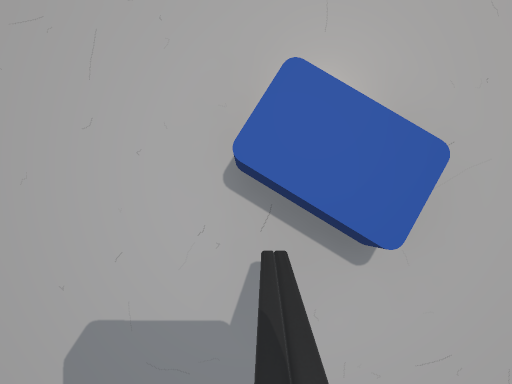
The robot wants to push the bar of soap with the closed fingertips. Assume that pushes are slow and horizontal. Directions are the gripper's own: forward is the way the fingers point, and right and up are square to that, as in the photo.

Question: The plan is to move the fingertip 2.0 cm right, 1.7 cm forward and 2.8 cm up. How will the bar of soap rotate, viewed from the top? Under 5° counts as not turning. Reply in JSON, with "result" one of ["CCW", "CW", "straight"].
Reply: {"result": "straight"}
